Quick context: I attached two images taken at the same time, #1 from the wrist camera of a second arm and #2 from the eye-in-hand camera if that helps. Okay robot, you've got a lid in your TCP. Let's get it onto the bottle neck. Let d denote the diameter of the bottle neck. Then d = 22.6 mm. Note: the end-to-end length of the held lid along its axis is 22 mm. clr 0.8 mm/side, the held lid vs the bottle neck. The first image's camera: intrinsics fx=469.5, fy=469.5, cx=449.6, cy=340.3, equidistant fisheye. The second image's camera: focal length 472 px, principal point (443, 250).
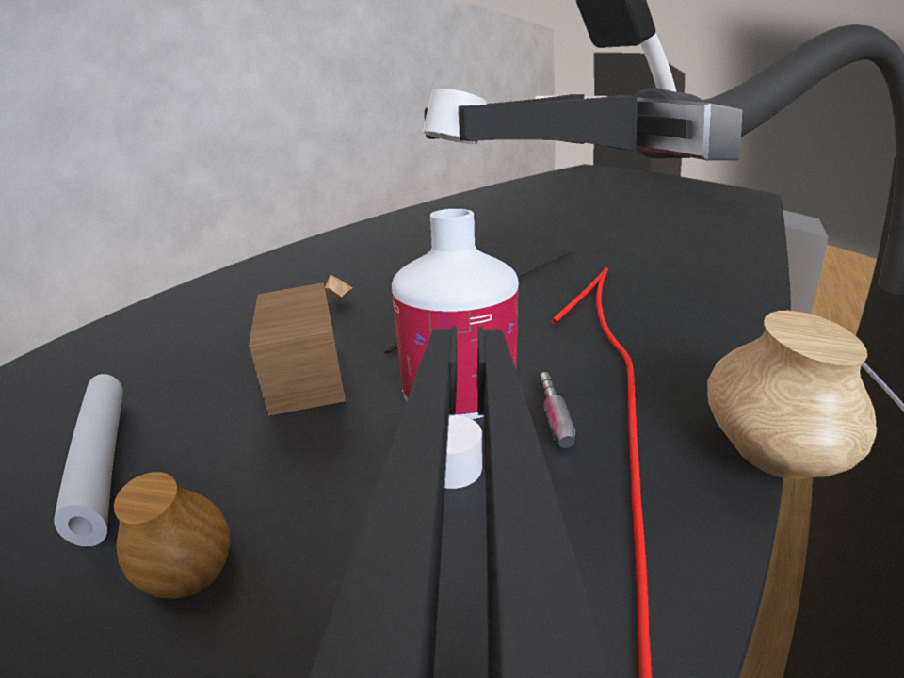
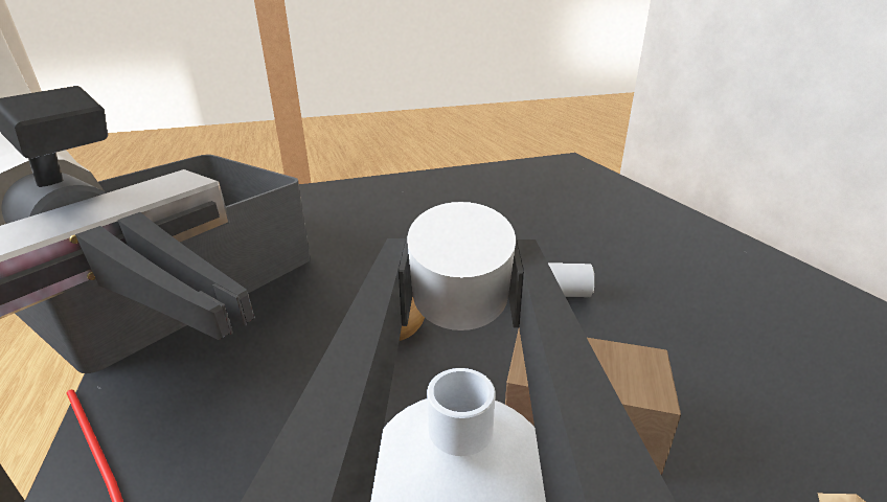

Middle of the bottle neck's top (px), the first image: (451, 213)
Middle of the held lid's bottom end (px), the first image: (449, 138)
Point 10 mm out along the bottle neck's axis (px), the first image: (451, 194)
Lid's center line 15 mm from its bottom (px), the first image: (456, 109)
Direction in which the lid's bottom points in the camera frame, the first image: [-0.22, 0.93, 0.31]
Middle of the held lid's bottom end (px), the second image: (460, 291)
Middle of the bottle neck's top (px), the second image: (461, 390)
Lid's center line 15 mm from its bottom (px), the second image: (461, 255)
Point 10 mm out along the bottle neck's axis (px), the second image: (461, 367)
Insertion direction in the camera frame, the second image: [0.01, 0.88, 0.47]
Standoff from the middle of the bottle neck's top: 39 mm
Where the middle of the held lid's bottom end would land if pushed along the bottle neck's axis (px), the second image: (459, 391)
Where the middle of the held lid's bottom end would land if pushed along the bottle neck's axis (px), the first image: (453, 213)
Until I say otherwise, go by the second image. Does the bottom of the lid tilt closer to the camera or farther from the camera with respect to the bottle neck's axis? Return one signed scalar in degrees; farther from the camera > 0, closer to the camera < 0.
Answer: 18
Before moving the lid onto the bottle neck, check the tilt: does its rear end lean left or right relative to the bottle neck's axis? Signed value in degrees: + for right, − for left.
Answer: 0
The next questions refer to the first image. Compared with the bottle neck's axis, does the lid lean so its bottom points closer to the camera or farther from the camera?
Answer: Closer
